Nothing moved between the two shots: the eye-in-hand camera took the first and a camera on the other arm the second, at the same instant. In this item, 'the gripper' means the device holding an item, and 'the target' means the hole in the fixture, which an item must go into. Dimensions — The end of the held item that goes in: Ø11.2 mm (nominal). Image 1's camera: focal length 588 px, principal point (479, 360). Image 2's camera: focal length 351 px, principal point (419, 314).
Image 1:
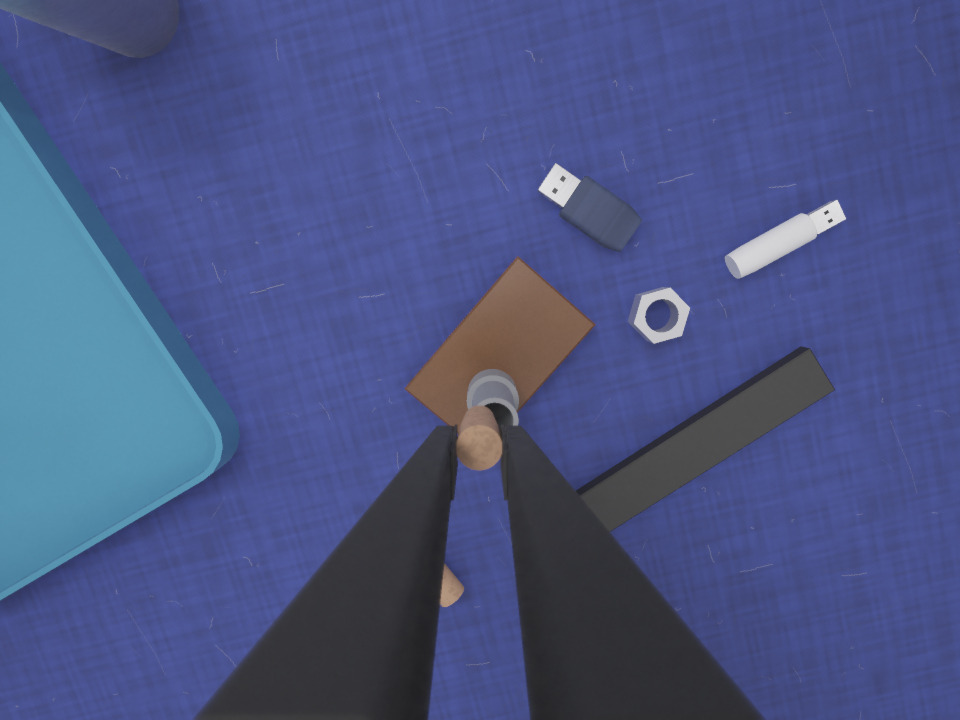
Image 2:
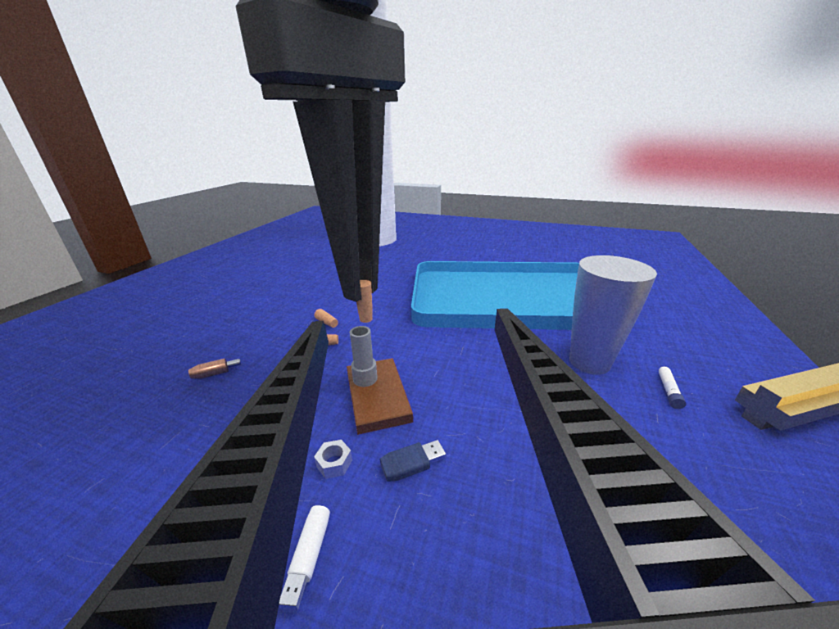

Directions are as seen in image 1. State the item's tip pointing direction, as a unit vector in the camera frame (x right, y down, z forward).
[0.00, -0.14, 0.99]
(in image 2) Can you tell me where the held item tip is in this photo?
(366, 319)
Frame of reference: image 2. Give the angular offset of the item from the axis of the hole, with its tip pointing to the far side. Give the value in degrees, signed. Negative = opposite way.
0
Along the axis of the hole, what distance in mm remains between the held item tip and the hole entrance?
8.5 mm
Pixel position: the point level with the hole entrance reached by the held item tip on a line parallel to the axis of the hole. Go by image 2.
(367, 329)
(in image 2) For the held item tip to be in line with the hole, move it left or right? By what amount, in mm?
left, 5.2 mm
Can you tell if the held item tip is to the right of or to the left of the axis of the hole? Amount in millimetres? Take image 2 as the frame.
right, 5.2 mm
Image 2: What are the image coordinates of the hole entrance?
(360, 331)
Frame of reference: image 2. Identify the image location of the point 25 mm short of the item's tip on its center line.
(362, 288)
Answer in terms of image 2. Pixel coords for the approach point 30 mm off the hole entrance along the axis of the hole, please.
(356, 294)
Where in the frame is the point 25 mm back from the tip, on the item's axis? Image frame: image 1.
(479, 443)
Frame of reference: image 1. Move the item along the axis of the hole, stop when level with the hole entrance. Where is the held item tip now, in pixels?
(479, 413)
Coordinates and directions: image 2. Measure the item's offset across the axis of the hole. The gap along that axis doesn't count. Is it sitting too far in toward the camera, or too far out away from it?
Too far out away from it
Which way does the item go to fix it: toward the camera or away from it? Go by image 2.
Toward the camera, 1.7 mm.
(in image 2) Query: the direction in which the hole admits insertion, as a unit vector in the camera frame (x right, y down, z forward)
[0.01, 0.87, 0.49]
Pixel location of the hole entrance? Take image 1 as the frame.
(494, 421)
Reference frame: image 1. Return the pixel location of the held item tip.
(479, 420)
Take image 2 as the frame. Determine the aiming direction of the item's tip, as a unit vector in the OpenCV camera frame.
[0.01, 0.87, 0.50]
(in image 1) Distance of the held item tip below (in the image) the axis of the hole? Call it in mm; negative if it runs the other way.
-2.5
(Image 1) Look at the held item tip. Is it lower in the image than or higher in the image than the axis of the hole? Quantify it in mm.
higher, 2.5 mm
